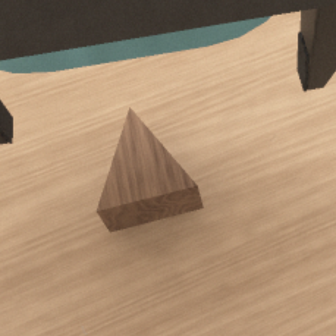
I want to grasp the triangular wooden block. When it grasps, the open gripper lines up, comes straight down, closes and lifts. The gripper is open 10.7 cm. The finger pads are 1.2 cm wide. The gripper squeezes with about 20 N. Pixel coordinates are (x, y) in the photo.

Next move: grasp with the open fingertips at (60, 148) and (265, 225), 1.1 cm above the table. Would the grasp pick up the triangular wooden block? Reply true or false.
true
